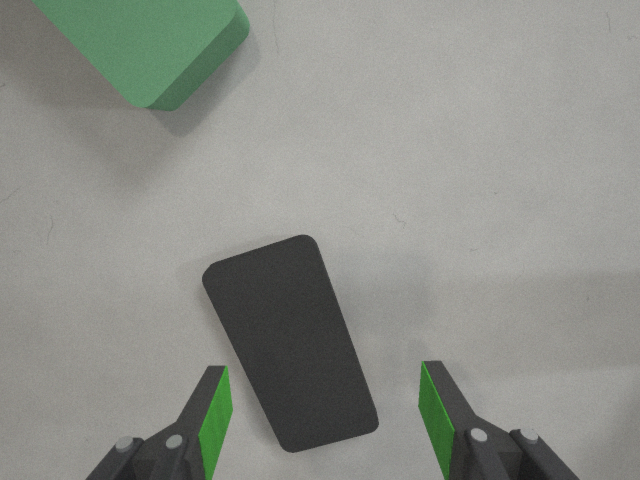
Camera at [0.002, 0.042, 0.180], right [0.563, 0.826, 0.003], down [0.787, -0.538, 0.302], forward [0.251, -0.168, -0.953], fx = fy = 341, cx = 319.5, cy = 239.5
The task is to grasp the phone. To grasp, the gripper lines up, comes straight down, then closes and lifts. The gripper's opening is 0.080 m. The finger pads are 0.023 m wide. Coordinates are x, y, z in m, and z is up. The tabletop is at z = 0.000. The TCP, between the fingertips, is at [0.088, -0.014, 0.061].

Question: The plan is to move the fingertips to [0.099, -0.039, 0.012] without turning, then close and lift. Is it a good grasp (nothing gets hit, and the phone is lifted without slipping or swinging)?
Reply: No

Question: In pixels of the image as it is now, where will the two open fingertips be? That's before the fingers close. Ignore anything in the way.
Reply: [229, 361] and [367, 358]

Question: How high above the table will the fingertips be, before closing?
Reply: 0.012 m

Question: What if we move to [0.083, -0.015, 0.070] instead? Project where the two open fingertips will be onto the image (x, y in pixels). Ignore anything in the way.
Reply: [214, 395] and [417, 391]
